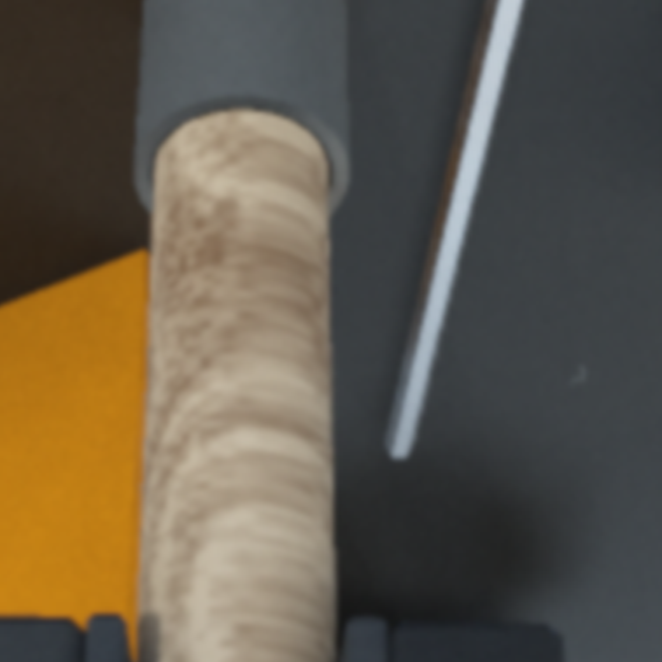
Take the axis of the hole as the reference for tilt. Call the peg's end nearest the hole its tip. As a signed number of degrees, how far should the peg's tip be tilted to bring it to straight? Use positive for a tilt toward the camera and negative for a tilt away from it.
-2.1°
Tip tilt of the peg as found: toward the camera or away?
As found, the tip is tilted 2.1° toward the camera.
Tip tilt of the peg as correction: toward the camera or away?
As correction, the tip should be tilted 2.1° away from the camera.
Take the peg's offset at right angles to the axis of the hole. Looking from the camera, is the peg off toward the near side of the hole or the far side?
Near side
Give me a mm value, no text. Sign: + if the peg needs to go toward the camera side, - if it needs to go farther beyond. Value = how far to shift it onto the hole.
-2.4
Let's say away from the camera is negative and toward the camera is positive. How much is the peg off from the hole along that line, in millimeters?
+2.4 mm
